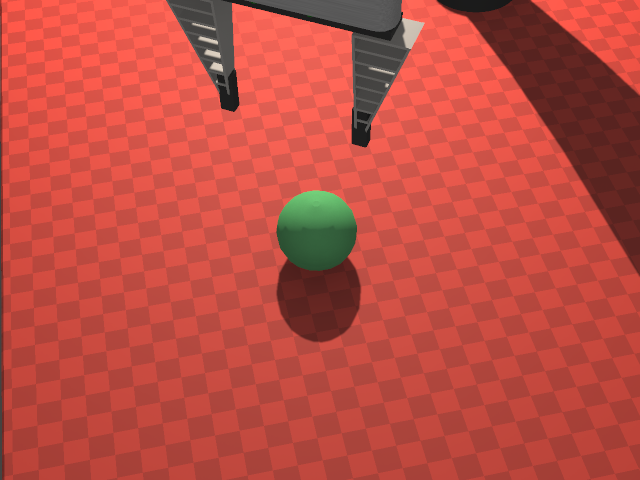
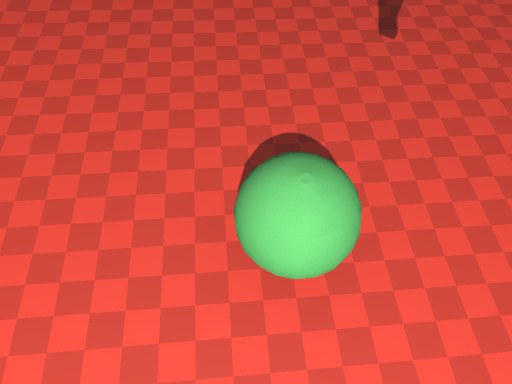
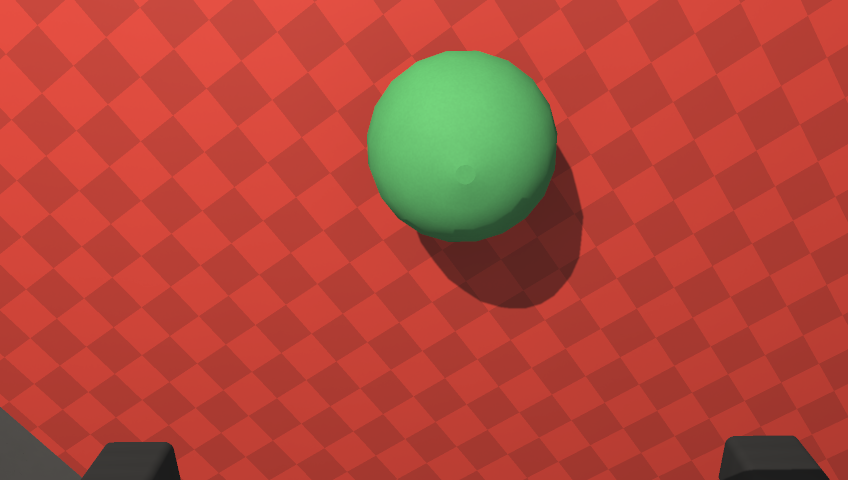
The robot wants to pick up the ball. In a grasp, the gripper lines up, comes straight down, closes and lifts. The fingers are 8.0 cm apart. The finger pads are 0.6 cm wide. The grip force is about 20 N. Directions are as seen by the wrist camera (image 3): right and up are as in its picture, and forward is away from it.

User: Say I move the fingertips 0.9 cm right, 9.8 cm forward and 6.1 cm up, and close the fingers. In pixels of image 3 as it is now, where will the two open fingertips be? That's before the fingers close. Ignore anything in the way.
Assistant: (334, 150) and (596, 144)

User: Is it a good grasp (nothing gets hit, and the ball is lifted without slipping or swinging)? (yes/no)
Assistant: yes

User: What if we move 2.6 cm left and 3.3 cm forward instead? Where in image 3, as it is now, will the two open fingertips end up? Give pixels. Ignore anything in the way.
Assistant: (116, 403) and (511, 399)

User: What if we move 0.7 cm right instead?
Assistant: (224, 462) and (767, 457)

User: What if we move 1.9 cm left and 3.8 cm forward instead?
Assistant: (159, 397) and (539, 392)

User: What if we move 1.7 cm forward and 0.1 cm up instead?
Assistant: (215, 424) and (674, 419)
